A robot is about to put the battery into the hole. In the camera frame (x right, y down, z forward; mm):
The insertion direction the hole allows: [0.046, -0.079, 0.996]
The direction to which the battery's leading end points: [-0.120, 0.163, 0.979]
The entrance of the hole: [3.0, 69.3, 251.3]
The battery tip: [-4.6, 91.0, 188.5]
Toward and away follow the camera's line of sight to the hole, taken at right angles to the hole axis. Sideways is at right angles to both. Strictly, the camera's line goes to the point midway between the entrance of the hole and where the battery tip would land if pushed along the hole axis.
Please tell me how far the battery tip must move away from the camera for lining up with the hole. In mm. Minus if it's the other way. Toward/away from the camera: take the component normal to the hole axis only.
-17.1

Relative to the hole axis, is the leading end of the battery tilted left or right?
left

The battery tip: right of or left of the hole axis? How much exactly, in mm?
left, 2.8 mm

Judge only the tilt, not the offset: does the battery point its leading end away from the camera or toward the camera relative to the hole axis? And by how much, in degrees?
away, 15.0°
